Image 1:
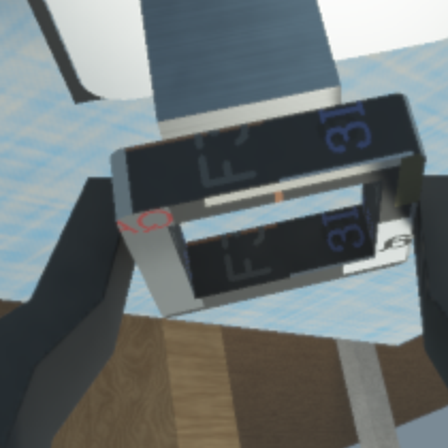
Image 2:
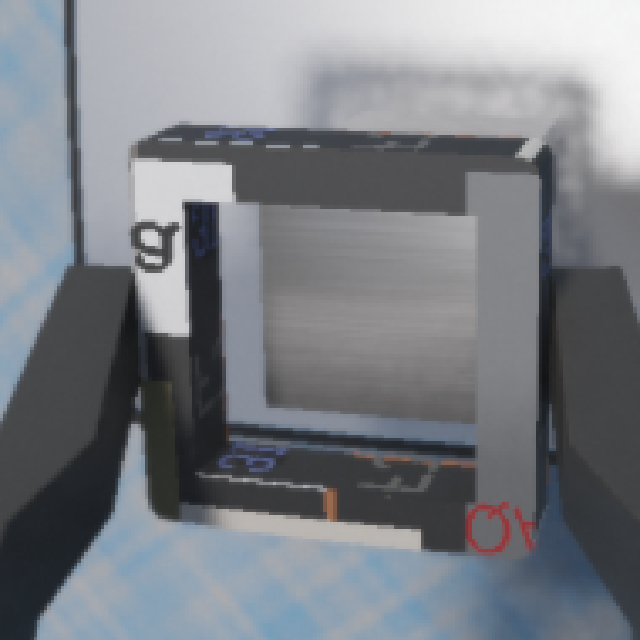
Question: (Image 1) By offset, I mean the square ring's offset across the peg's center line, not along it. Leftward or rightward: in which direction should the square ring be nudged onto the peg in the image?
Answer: Leftward
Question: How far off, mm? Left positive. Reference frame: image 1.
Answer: -0.7 mm
